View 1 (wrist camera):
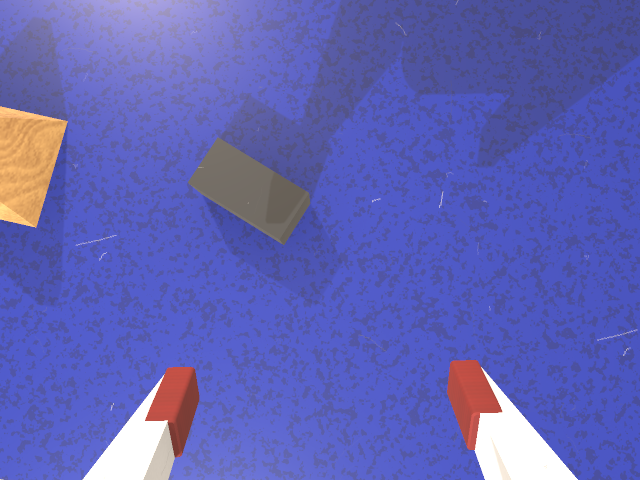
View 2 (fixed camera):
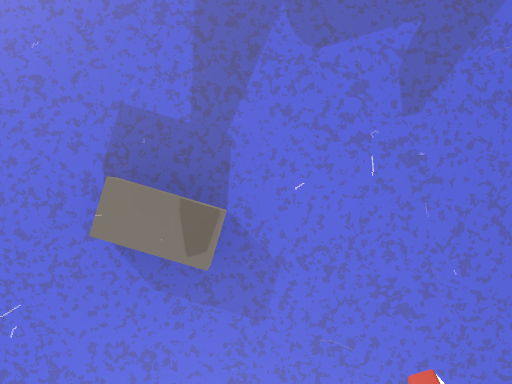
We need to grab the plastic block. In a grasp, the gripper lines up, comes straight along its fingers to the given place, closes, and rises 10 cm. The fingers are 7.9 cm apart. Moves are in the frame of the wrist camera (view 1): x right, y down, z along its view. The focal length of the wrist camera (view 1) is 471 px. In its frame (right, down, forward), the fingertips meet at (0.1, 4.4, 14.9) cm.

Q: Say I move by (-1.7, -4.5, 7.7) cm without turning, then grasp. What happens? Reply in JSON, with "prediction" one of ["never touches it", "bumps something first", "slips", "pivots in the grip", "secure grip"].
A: {"prediction": "slips"}
